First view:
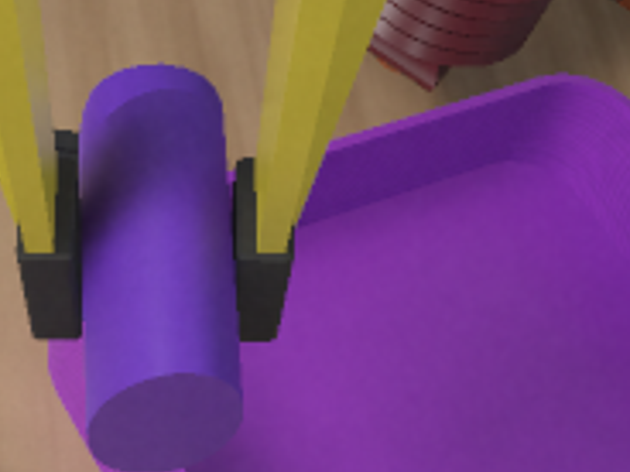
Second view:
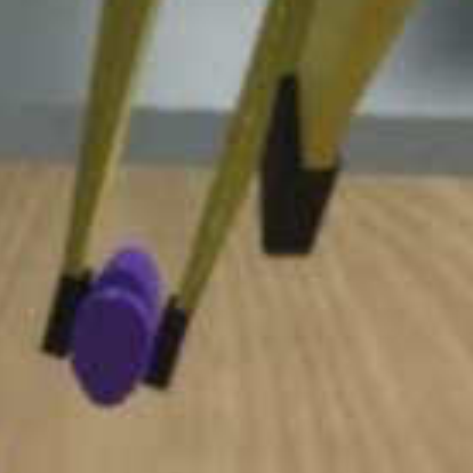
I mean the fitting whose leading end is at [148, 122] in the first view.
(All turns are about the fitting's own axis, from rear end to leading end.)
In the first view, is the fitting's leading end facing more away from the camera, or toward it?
away
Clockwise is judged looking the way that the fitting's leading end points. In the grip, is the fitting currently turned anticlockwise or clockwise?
clockwise
